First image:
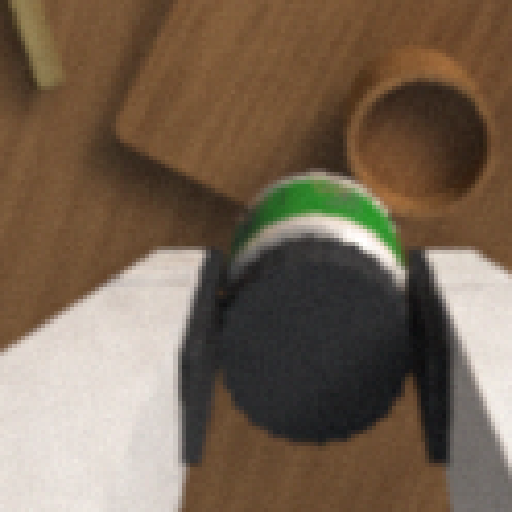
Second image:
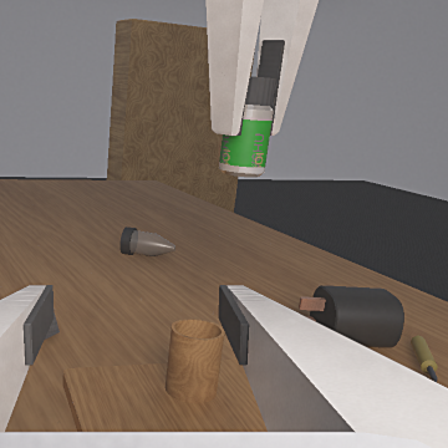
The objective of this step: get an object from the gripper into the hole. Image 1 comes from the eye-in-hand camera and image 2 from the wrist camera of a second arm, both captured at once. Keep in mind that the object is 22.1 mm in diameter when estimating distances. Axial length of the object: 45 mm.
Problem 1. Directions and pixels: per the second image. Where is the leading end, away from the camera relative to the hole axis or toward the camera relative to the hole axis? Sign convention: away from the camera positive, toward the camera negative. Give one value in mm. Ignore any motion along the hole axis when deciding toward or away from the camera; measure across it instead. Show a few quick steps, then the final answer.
Leading end at [240, 174], hole at [198, 328]
Gap along the axis ≈ 77.1 mm
Pushed straight in, it lands at [221, 320]
Its miss has a component of 11.1 px away from the camera
Scale that way ≈ 0.72 px/mm
Offset = 11.1 / 0.72 = 15.4 mm
Final answer: 15.4
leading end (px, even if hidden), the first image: [315, 252]
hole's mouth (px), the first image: [422, 145]
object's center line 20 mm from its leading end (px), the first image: [315, 292]
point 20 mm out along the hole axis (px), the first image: [430, 167]
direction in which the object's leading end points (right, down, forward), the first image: [0.00, -0.24, 0.97]
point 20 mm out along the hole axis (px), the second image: [202, 291]
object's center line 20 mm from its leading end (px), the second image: [246, 131]
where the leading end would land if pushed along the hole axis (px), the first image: [315, 147]
